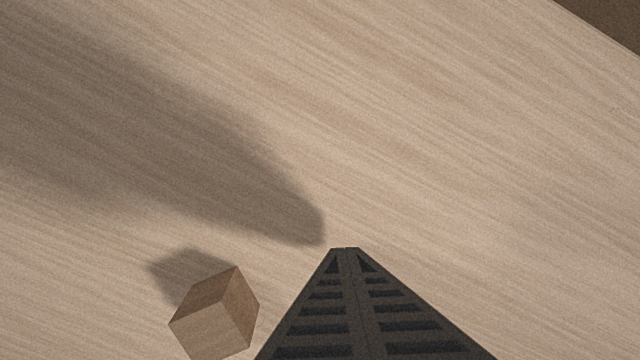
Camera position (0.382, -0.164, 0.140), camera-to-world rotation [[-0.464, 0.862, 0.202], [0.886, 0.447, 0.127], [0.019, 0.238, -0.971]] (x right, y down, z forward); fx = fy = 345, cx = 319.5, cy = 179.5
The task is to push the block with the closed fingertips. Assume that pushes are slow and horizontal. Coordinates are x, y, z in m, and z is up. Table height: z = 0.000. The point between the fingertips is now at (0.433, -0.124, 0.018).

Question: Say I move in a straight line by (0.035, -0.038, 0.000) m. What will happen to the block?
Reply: It slides, and turns counterclockwise by about 35° (seen from above).

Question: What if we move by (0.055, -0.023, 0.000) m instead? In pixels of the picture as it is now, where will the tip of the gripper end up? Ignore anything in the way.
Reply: (230, 349)

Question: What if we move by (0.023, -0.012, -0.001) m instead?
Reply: (290, 297)
